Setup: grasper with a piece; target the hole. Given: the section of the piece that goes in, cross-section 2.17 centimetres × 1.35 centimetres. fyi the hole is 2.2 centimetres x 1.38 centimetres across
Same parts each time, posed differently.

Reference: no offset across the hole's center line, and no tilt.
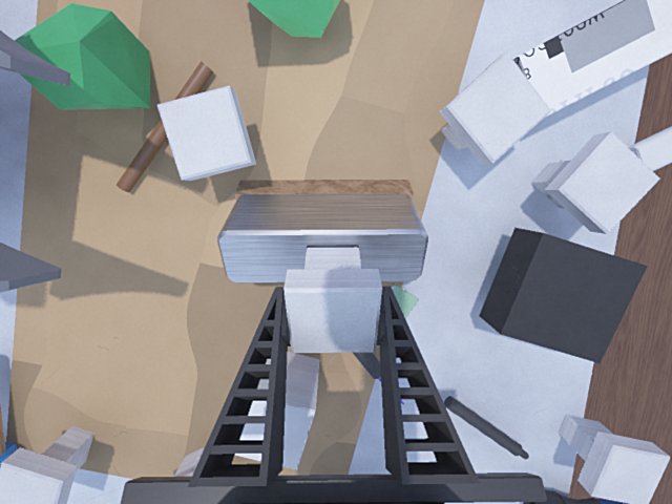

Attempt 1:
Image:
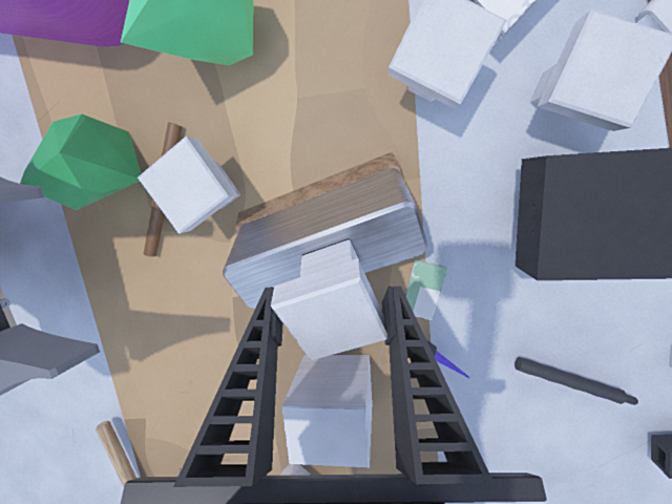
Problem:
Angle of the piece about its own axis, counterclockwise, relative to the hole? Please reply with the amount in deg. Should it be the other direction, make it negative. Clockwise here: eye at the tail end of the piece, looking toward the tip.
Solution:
0.0
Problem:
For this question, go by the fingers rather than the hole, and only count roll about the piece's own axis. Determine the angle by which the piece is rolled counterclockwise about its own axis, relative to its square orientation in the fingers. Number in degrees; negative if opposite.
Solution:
+22.0
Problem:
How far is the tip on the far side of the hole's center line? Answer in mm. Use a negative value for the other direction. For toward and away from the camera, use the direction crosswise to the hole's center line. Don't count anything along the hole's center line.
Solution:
-0.1
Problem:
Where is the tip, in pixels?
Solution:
[331, 260]

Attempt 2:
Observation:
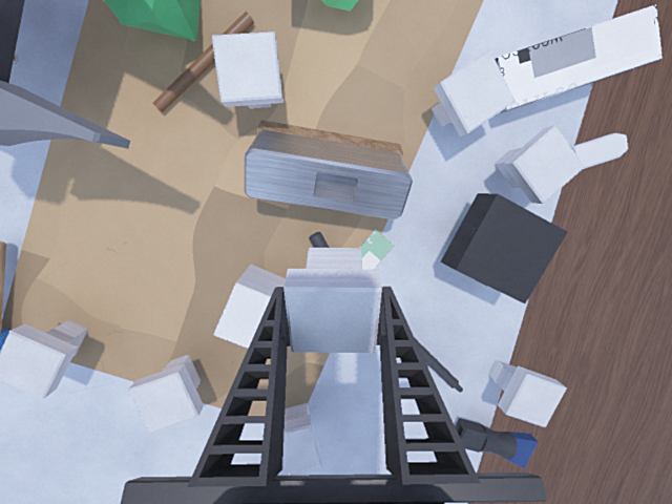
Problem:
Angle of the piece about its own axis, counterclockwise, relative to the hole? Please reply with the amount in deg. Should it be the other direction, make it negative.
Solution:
+9.8
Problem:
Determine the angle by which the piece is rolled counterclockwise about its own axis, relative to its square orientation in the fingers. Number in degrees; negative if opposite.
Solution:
0.0
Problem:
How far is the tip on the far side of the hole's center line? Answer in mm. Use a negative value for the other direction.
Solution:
+11.2
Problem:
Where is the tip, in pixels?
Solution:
[334, 261]

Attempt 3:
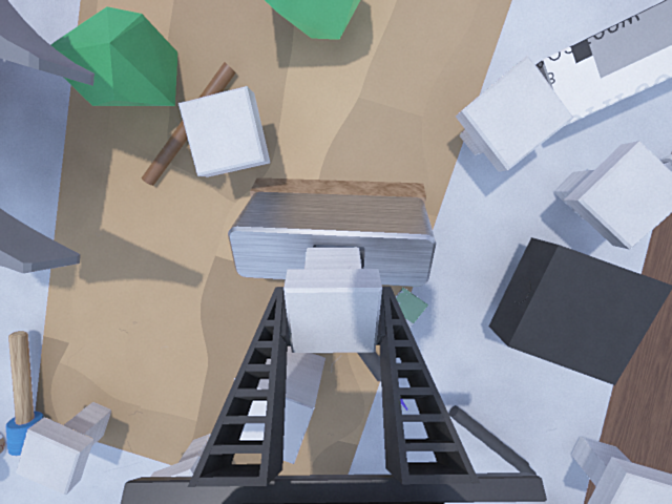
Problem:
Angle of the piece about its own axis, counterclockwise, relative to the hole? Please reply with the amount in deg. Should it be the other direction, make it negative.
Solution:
0.0
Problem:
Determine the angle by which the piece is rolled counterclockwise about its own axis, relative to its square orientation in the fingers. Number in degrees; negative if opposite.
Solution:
0.0
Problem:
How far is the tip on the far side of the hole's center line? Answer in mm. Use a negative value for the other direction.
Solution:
-0.7
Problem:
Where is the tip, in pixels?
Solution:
[332, 260]

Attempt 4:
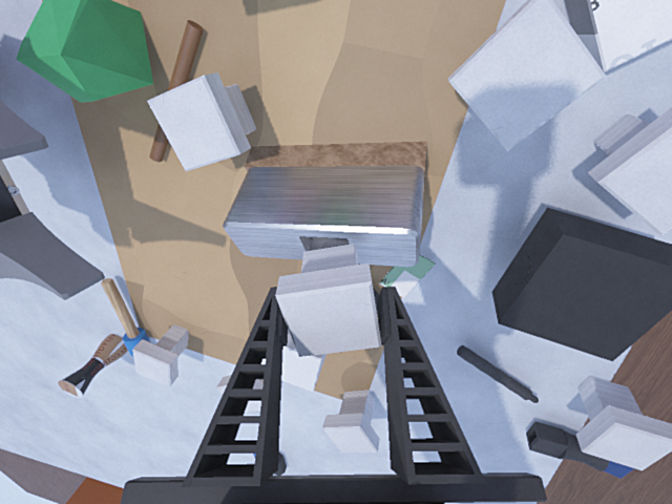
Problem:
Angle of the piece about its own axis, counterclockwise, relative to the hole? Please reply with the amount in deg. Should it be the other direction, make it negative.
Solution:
+1.3
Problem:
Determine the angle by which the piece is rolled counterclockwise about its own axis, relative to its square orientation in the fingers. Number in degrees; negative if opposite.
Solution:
+10.3
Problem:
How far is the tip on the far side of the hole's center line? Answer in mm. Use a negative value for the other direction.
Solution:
-2.9
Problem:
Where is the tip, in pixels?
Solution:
[331, 260]

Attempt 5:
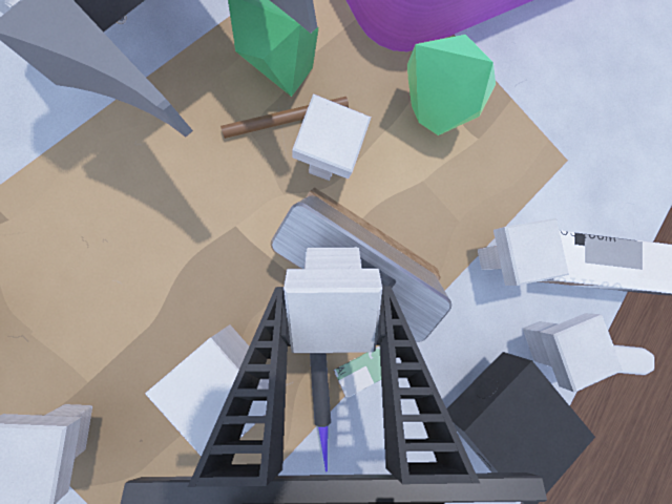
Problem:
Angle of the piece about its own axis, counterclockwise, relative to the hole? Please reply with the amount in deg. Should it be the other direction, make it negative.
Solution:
+32.0
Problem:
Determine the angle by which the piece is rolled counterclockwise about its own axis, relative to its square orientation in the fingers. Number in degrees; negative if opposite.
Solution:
0.0
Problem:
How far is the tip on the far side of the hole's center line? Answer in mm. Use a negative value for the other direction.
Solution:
-10.3
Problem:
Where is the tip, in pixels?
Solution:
[332, 260]

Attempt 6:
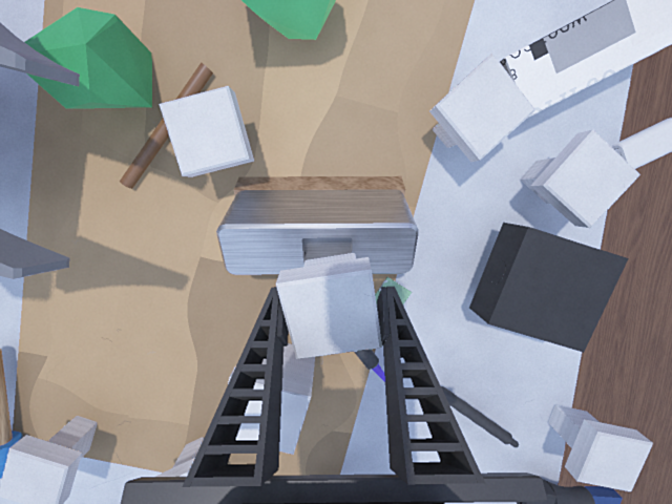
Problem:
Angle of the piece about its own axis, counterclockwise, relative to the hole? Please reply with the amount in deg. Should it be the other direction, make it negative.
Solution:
+9.5
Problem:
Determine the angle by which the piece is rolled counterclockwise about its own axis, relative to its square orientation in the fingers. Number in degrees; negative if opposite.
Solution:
+9.4
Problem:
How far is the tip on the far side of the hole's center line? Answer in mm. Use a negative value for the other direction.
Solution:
+3.6
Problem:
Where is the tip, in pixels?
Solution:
[332, 270]
